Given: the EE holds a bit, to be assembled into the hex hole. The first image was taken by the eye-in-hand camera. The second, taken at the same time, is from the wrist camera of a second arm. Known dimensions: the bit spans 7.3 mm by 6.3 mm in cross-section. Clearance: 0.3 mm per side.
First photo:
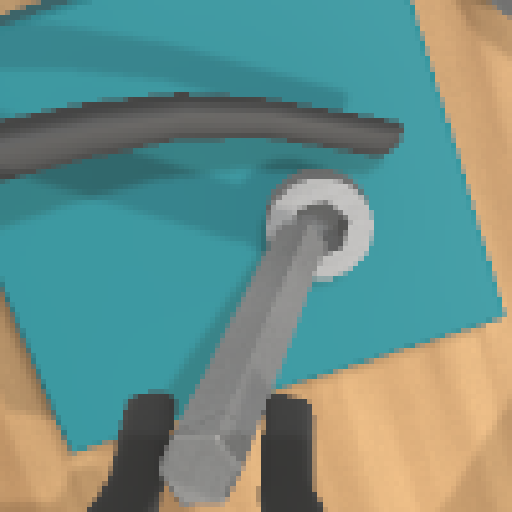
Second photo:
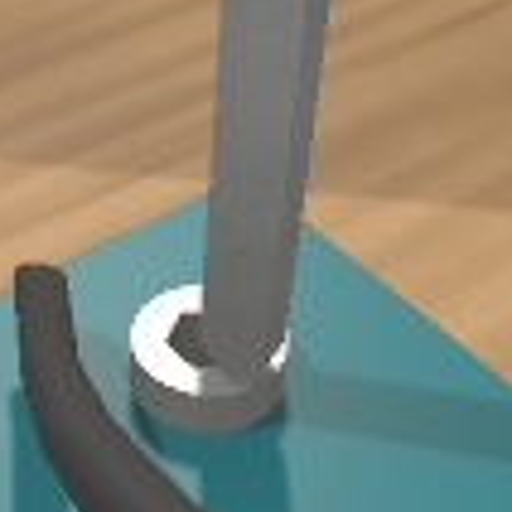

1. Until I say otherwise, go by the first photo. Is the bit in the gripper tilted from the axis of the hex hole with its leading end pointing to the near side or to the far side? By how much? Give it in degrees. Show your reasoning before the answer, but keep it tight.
Leading end at [298, 245]
50 mm back along its center line: [242, 371]
If it were straight, that would be at [327, 411]
The difference has a component of 52.2 px to the near side
At about 9.35 px/mm, that's 52.2 / 9.35 = 5.6 mm
Its rear end leans asin(5.6 / 50) = 6° that way, so its leading end points to the far side
=> far side, 6 degrees
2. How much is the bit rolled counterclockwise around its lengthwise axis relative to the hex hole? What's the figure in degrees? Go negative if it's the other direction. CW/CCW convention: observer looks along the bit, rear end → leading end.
-13
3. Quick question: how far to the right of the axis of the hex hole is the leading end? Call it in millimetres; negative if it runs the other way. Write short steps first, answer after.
Leading end at [298, 245], hex hole at [320, 229]
Gap along the axis ≈ 1.8 mm
Pushed straight in, it lands at [297, 241]
Its miss has a component of 24.5 px left
Scale that way ≈ 7.84 px/mm
Offset = 24.5 / 7.84 = 3.1 mm
=> -3.1
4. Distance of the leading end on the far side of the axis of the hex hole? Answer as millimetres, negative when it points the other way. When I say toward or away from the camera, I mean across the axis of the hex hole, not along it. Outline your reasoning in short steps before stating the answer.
The first photo: leading end at [298, 245], hex hole at [320, 229]
The second photo: leading end at [240, 342], hex hole at [209, 338]
Let g be the gap along the axis, d the offset away from the first photo's camera, and s the offset to the right in the first photo
s ≈ -3.1 mm
In the first photo it looks 1.4 mm out along the axis: 0.32 g + 0.95 d + 0.02 s = 1.4
In the second photo it looks -0.1 mm out along the axis: 0.72 g + 0.42 d + 0.56 s = -0.1
Solving: g = 1.7 mm, d = 1.0 mm
=> 1.0
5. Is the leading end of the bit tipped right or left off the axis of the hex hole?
right
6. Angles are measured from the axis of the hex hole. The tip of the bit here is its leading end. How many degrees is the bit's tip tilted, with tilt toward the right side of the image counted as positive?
8°
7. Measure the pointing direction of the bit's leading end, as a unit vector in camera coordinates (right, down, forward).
[0.14, -0.29, 0.95]
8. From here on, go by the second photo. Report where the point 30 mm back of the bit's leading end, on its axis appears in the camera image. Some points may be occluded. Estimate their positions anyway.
[266, 98]
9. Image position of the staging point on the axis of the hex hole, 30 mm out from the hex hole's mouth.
[233, 50]
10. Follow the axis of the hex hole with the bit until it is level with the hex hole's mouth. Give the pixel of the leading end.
[239, 357]
